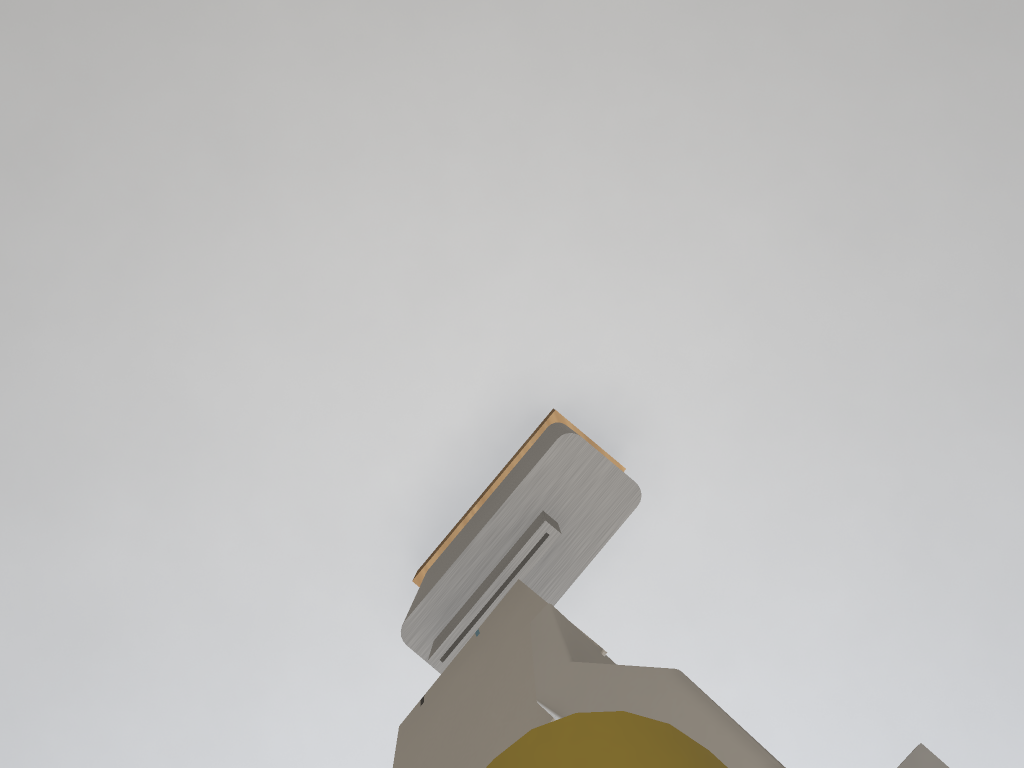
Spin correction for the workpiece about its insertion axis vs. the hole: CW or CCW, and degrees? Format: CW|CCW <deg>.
CCW 3
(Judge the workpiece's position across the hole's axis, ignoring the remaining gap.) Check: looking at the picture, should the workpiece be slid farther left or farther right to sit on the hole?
Farther right
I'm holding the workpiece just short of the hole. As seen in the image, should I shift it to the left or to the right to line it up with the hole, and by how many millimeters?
To the right, 7.8 mm
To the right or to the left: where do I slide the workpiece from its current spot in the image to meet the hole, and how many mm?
To the right, 7.8 mm
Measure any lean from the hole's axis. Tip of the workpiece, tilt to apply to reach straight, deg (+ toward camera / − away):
15°
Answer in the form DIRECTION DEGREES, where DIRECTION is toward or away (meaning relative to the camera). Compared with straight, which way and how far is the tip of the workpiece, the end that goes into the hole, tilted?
away 15
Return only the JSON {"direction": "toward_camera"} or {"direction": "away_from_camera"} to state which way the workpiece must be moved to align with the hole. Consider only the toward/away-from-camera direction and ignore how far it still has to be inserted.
{"direction": "toward_camera"}
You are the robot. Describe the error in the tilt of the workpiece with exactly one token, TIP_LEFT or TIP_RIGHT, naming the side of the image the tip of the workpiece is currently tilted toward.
TIP_LEFT
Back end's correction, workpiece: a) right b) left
b
